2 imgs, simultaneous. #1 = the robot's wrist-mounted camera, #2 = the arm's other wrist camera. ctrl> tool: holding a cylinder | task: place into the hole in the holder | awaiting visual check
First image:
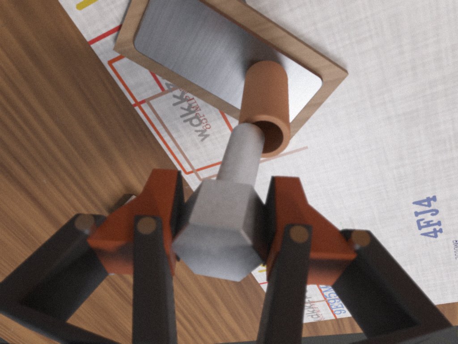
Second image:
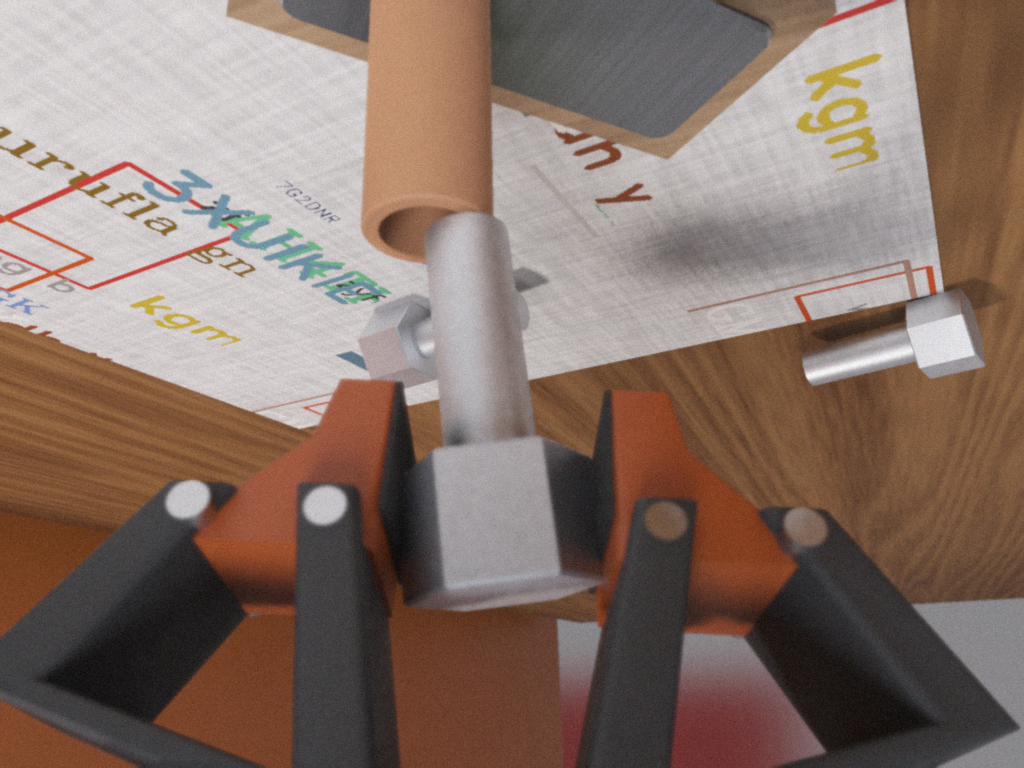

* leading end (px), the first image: (247, 137)
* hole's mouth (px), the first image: (263, 137)
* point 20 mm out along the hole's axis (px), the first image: (261, 172)
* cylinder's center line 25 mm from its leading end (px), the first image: (235, 183)
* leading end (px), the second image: (466, 236)
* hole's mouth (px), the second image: (427, 233)
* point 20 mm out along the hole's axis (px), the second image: (426, 356)
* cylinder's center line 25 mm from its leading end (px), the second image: (484, 391)
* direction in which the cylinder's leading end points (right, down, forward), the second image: [-0.12, -0.92, 0.37]
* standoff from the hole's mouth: 1 mm
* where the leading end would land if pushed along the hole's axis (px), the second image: (466, 231)
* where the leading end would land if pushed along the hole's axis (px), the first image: (247, 136)

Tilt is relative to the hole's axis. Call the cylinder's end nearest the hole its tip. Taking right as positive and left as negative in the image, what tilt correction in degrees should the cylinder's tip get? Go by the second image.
5.4°

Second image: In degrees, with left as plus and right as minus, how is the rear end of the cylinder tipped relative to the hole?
-5.4°

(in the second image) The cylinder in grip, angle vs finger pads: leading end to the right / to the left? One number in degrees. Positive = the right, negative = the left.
-9.4

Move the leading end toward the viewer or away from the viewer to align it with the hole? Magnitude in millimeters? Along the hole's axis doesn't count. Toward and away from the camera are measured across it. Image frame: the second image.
1 mm away

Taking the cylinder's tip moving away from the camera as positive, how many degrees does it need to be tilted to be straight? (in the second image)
-2.0°
